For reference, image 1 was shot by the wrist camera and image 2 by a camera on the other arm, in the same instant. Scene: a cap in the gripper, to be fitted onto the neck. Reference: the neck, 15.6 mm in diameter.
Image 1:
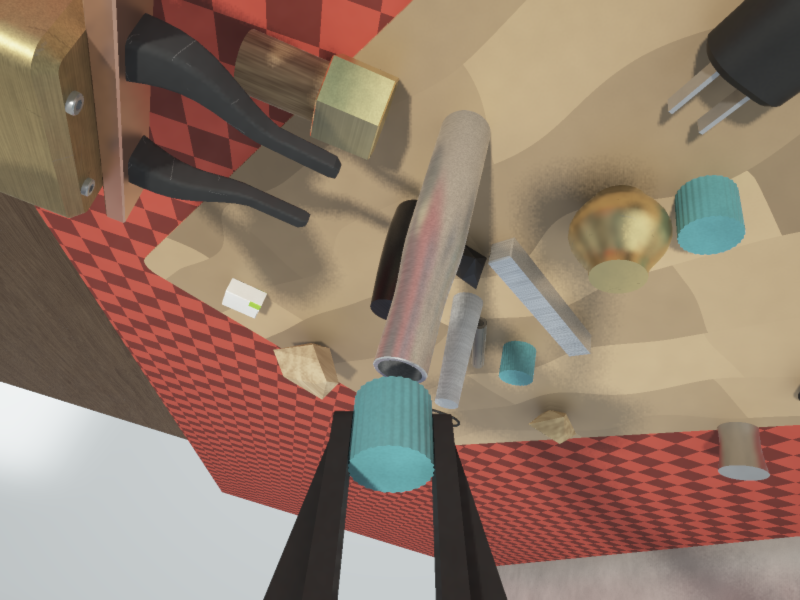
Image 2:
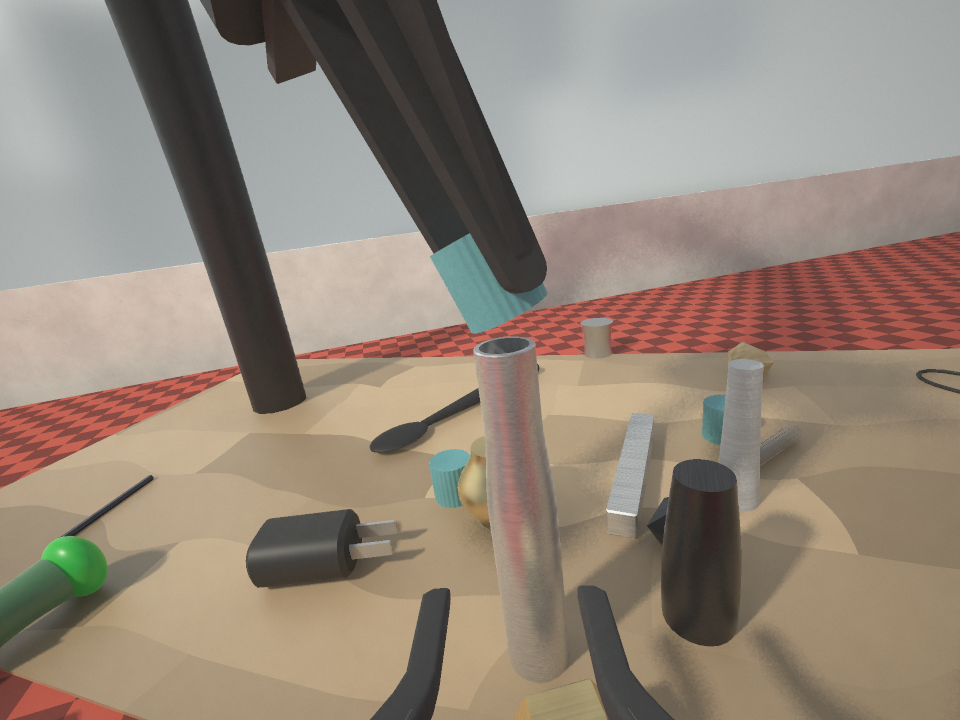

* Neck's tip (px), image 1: (399, 371)
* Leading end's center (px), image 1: (393, 401)
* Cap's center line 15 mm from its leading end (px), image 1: (391, 449)
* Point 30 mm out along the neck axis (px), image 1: (369, 480)
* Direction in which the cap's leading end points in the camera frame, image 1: [0.02, -0.64, 0.77]
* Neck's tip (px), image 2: (504, 345)
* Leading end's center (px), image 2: (508, 312)
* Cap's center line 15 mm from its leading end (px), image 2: (480, 257)
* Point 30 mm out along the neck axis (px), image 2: (489, 220)
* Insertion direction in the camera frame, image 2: [0.12, 0.94, 0.32]
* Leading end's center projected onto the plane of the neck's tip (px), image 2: (512, 343)
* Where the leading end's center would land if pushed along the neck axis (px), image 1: (400, 375)

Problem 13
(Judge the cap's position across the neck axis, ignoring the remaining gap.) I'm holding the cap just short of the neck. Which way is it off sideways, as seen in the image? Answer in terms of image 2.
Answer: Right.

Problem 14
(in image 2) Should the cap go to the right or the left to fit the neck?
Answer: It should go to the left.

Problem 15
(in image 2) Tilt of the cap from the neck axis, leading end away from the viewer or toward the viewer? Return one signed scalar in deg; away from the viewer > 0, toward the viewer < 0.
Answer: -3

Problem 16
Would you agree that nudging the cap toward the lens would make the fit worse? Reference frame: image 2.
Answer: No

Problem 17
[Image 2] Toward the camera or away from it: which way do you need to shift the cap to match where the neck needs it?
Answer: Toward

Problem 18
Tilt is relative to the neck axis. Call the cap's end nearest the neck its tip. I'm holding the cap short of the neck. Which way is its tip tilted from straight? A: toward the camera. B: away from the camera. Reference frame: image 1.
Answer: B

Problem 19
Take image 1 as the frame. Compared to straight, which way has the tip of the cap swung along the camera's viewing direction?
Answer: Away from the camera
